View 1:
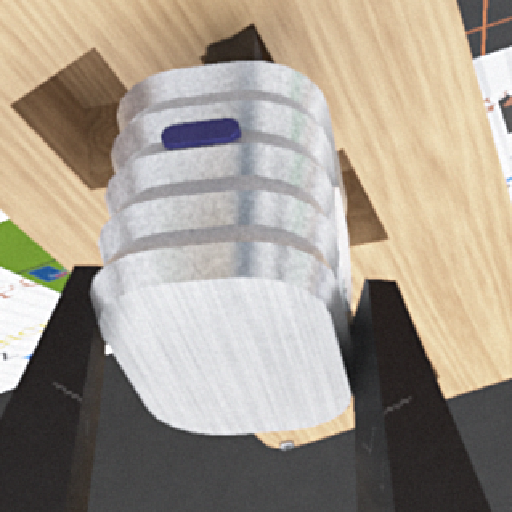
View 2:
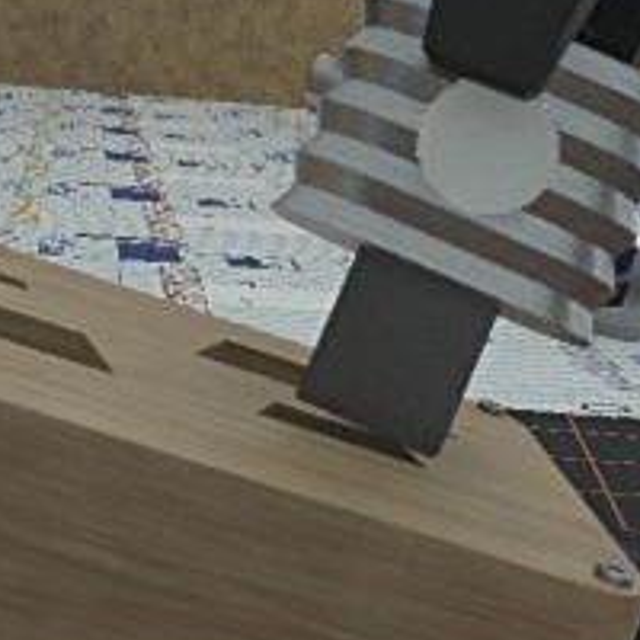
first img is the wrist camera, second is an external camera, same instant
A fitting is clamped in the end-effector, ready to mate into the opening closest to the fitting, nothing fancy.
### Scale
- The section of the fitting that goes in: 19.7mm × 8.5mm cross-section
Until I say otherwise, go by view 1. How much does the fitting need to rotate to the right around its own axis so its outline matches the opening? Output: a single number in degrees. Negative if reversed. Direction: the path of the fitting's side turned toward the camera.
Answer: -9.7
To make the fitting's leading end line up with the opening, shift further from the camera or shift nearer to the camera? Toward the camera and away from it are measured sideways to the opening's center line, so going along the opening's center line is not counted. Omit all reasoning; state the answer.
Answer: Further
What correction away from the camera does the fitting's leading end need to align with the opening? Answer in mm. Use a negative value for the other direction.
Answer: 2.9
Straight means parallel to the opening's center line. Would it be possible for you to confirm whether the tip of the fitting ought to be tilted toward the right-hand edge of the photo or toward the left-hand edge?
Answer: It ought to be tilted toward the left-hand edge.
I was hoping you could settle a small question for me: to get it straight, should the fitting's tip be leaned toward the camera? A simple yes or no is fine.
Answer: Yes
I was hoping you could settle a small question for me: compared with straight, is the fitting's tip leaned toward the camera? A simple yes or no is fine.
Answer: No
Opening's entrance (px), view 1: (246, 75)
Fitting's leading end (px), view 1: (241, 71)
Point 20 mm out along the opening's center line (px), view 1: (267, 167)
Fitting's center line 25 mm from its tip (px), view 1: (237, 188)
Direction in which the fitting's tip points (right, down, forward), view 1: [0.01, -0.73, 0.68]
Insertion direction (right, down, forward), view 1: [-0.18, -0.74, 0.64]
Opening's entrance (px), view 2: (339, 431)
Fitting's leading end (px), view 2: (364, 428)
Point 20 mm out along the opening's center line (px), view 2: (391, 283)
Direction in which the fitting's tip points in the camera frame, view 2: [-0.40, 0.90, -0.16]
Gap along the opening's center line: 1.3 mm
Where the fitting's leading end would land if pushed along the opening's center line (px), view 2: (360, 438)
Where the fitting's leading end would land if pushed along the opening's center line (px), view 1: (239, 65)
